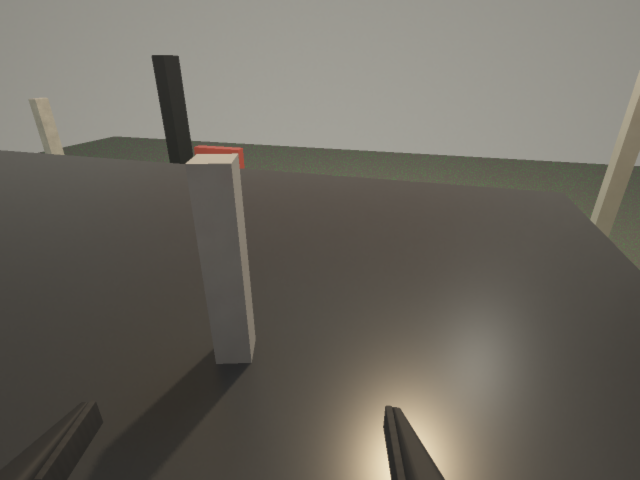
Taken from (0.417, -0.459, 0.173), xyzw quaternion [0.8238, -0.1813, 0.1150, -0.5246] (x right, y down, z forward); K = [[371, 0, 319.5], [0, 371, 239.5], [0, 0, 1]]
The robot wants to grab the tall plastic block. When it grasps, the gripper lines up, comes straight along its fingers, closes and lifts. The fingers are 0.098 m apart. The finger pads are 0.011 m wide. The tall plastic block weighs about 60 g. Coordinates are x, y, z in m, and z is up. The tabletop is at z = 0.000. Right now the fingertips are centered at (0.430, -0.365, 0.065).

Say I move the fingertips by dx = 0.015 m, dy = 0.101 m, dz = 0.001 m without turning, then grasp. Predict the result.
It's held firmly, and lifts cleanly.

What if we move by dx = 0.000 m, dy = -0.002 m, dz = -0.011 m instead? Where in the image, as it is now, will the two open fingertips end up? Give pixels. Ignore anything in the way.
(107, 436) and (384, 441)

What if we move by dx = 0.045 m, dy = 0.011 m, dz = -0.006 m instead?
(226, 362) and (459, 366)

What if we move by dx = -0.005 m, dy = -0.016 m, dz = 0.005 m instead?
(74, 447) and (402, 453)

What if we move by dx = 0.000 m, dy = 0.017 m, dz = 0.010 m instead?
(96, 356) and (360, 360)

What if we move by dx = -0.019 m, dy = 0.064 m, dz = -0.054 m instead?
(93, 404) and (278, 407)

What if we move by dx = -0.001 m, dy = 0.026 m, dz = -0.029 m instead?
(118, 413) and (343, 417)

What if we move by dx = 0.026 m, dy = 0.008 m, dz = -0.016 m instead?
(184, 402) and (425, 406)
